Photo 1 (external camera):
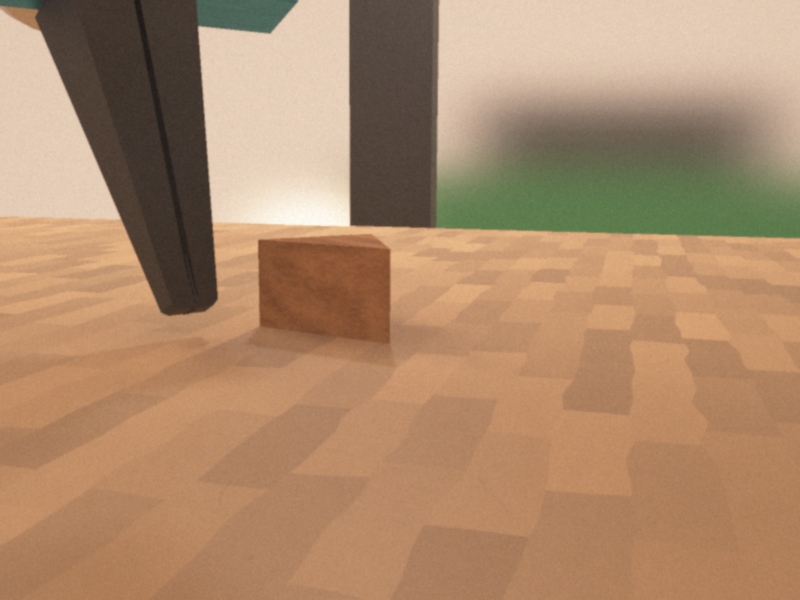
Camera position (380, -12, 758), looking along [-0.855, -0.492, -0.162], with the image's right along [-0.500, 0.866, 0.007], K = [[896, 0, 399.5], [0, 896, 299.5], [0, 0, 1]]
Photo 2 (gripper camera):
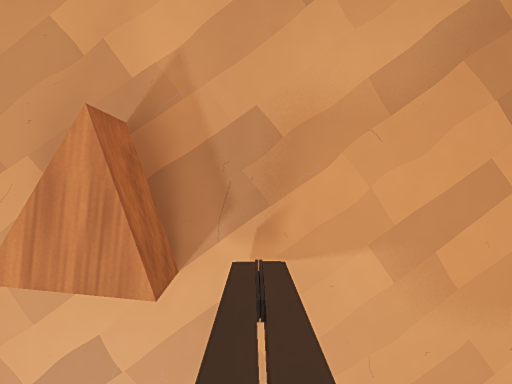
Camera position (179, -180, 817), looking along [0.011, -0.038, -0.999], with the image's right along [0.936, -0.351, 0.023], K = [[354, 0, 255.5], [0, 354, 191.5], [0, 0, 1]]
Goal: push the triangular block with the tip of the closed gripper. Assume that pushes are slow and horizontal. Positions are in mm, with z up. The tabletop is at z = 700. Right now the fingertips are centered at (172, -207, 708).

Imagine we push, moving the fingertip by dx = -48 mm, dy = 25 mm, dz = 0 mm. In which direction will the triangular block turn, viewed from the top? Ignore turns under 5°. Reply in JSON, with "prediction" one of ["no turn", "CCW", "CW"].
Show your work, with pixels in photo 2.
The push goes from (258, 269) to (81, 248).
In photo 2, it goes mostly left.
The center of mass is at (98, 223). Projected to the push's height, it's at (106, 220).
The push's line passes below the center of mass.
Pushing left, below the center of mass, turns it clockwise.
Answer: {"prediction": "CW"}

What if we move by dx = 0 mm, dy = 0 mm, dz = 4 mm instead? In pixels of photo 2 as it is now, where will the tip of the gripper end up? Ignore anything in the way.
(258, 273)
